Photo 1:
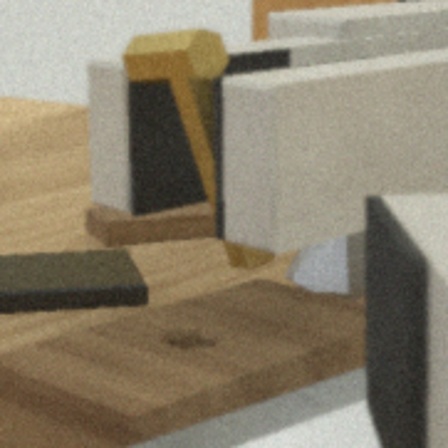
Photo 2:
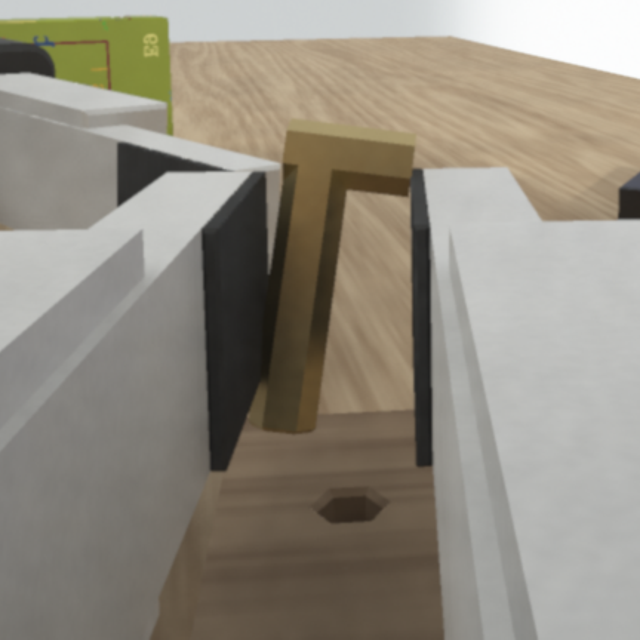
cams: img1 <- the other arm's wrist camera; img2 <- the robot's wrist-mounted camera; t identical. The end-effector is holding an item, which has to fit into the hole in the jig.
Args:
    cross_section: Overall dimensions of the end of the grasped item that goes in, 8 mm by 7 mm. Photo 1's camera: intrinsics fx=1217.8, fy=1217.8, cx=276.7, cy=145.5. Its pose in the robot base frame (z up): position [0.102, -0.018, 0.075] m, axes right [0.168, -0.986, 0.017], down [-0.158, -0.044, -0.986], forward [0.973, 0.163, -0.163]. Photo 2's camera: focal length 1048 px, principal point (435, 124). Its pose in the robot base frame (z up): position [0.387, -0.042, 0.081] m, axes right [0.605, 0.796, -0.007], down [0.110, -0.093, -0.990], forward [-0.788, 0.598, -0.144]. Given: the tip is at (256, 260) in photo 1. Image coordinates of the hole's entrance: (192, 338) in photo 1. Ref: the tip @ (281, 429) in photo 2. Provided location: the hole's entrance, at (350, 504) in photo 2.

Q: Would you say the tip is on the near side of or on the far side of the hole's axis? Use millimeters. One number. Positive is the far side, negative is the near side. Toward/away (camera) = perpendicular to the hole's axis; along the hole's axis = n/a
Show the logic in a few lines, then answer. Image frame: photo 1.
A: Photo 1: tip at (256, 260), hole at (192, 338)
Photo 2: tip at (281, 429), hole at (350, 504)
Let g be the gap along the axis, d the offset away from photo 1's camera, and s the offset to the right in photo 1
s ≈ 9.7 mm
In photo 1 it looks 11.9 mm out along the axis: 0.95 g + 0.32 d - 0.01 s = 11.9
In photo 2 it looks -8.0 mm across the axis (right is positive): 0.69 d - 0.72 s = -8.0
Solving: g = 13.1 mm, d = -1.5 mm
So: -1.5

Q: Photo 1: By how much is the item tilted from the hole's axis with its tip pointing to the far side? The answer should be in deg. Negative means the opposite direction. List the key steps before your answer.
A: If it were straight, the item would be seen about 75° from end-on
It's seen about 70° from end-on
Its tail end leans 75 - 70 = 5° to the near side, so its tip points to the far side
So: 5

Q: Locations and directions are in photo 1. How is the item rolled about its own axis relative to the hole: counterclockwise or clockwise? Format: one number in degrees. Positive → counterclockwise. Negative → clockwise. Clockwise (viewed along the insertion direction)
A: -4
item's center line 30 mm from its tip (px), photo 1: (197, 77)
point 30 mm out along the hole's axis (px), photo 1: (193, 149)
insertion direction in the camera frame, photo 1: [-0.02, 0.99, 0.16]
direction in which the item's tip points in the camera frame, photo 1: [0.28, 0.92, 0.26]
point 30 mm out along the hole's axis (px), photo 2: (345, 275)
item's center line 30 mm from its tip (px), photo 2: (315, 180)
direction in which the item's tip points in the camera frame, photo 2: [-0.12, 0.98, -0.15]
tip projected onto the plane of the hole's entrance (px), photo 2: (284, 531)
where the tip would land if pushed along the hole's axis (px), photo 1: (254, 341)

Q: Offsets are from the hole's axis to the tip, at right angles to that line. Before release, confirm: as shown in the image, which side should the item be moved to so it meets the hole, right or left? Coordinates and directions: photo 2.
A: Right

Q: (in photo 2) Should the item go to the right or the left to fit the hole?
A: It should go to the right.
